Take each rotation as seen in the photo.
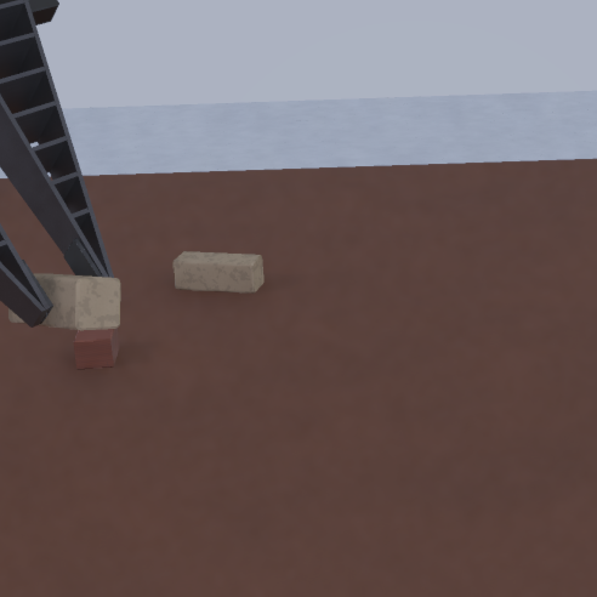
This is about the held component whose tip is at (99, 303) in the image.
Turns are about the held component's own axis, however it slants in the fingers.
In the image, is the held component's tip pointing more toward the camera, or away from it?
toward

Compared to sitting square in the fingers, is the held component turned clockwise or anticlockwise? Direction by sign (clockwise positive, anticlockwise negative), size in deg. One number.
+20
